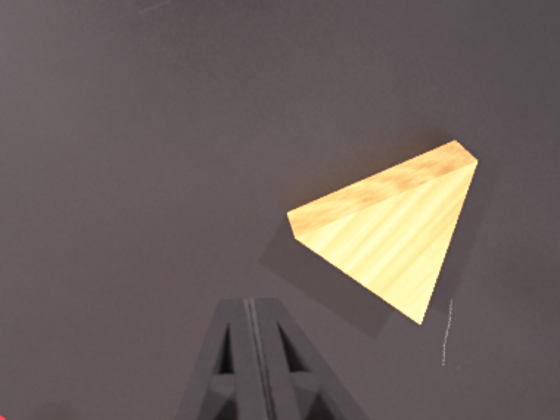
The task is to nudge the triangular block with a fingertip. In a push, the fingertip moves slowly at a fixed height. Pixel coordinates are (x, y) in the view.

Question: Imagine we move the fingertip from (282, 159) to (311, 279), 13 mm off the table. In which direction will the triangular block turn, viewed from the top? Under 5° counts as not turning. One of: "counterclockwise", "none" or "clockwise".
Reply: counterclockwise
